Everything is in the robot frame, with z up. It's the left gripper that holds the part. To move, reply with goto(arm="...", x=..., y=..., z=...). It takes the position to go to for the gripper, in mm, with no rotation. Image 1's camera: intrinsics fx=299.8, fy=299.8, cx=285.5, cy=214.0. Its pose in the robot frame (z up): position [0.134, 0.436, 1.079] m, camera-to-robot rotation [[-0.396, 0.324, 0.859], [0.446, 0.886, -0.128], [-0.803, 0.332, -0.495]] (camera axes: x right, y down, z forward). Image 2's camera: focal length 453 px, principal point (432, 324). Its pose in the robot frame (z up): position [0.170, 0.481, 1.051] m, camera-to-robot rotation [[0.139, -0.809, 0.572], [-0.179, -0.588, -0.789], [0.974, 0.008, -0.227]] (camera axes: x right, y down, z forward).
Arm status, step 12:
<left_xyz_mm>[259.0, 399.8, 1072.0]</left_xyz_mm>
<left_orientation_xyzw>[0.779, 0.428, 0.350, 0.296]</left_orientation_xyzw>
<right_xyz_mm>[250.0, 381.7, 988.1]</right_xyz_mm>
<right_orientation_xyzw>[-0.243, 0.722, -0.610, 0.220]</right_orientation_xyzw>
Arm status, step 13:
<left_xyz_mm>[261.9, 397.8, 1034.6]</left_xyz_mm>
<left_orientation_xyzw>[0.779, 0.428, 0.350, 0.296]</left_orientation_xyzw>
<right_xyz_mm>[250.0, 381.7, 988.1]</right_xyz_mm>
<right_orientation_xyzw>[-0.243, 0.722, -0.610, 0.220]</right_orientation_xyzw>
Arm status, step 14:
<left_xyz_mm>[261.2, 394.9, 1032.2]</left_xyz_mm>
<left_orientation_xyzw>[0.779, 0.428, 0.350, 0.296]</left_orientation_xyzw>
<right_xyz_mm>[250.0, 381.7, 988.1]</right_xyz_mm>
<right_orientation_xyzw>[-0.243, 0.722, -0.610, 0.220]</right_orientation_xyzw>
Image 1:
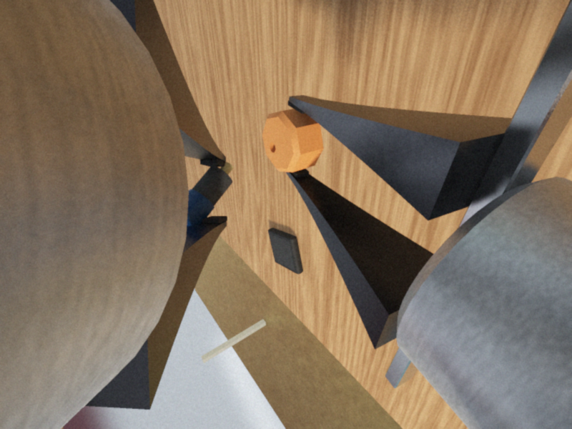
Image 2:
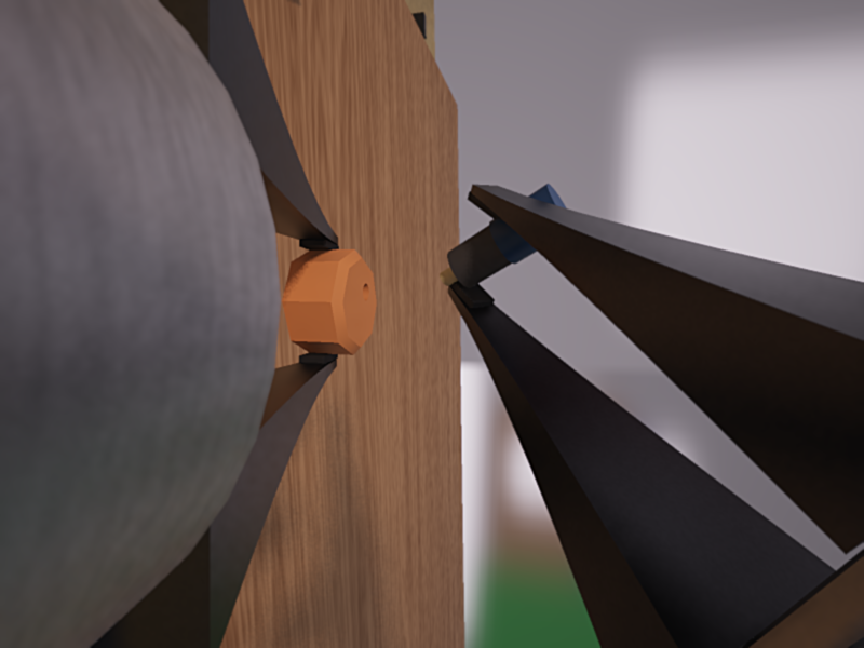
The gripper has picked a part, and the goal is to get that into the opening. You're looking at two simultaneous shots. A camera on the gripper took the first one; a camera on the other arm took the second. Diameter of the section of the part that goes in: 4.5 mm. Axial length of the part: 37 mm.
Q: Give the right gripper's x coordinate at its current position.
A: 250.0 mm
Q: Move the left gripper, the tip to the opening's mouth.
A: goto(arm="left", x=258.1, y=393.4, z=1008.9)
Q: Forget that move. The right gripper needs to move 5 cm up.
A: goto(arm="right", x=250.0, y=381.7, z=1038.1)
